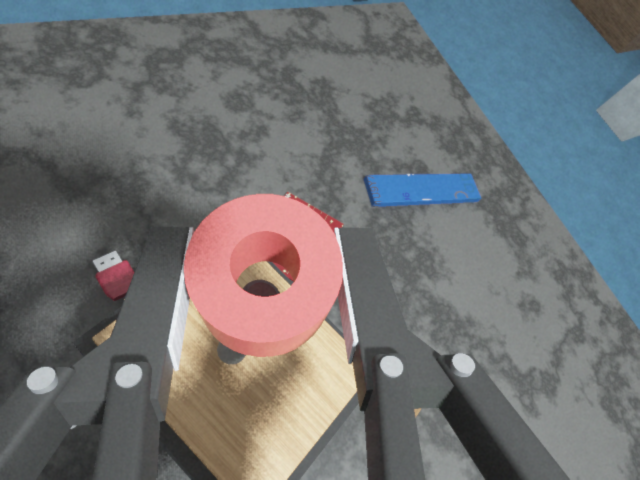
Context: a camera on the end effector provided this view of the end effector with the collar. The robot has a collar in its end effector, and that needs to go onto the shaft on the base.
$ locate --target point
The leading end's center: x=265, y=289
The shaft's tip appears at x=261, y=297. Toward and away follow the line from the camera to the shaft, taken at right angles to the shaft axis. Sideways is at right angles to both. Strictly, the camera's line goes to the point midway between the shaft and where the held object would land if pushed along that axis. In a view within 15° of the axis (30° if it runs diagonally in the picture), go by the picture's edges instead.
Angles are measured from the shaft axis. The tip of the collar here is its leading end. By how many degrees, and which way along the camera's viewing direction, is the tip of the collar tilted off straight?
8° away from the camera
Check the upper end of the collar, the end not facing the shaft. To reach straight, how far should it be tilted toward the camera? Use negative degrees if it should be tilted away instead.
-8°
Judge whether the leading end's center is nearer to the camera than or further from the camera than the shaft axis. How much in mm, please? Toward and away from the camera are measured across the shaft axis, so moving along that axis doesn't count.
1 mm further
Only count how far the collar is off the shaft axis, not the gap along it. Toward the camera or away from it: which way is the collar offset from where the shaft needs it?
Away
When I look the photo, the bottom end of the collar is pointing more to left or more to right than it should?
right
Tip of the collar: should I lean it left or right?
Left.
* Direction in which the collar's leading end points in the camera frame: [-0.12, 0.40, 0.91]
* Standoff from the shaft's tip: 5 mm
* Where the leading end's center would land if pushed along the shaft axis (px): x=262, y=295
